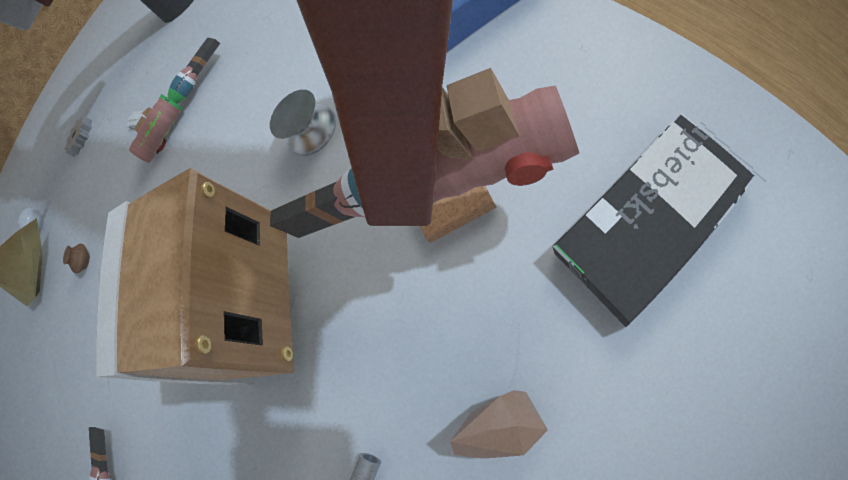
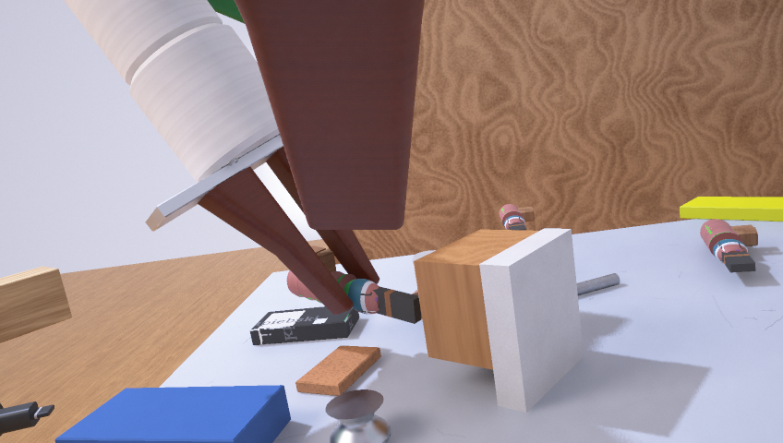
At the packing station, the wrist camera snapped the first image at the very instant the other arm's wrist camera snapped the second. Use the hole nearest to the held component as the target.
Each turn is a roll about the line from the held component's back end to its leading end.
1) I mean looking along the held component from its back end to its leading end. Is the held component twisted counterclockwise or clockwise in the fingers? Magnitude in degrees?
counterclockwise, 14.4°

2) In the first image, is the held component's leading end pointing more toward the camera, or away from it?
away

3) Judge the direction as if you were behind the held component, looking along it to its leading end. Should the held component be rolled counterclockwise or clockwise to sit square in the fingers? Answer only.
clockwise
